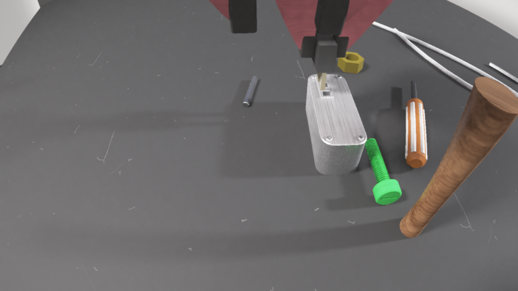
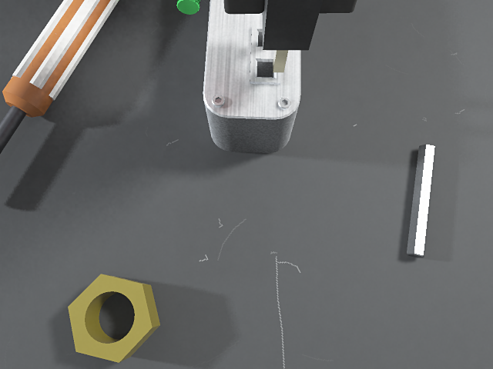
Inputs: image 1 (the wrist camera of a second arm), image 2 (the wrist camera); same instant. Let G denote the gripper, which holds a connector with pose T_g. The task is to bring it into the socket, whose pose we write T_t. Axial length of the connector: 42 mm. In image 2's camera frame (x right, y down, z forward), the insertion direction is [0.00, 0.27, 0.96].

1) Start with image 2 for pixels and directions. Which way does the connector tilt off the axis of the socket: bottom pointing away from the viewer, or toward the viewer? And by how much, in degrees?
0°

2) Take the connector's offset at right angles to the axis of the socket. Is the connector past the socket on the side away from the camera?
No

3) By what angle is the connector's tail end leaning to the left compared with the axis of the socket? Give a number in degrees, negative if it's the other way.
-1

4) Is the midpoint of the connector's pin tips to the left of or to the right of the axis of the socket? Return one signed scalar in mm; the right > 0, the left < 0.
4

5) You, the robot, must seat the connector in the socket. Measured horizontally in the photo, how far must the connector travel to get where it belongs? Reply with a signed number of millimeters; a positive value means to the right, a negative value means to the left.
-4 mm

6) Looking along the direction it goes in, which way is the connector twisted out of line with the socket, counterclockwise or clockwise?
It's twisted 3° counterclockwise out of line.
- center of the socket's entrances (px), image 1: (325, 88)
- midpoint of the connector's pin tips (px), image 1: (320, 84)
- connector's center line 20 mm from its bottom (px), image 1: (322, 63)
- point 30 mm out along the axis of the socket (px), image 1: (329, 56)
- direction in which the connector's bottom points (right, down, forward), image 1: [0.07, 0.68, 0.73]
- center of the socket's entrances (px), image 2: (266, 53)
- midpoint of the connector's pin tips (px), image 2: (277, 52)
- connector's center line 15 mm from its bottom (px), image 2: (282, 22)
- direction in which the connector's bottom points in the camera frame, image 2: [-0.02, 0.27, 0.96]
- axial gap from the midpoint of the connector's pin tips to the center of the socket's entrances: 3 mm
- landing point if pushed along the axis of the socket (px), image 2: (277, 56)
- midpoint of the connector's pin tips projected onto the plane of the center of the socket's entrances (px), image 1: (320, 87)
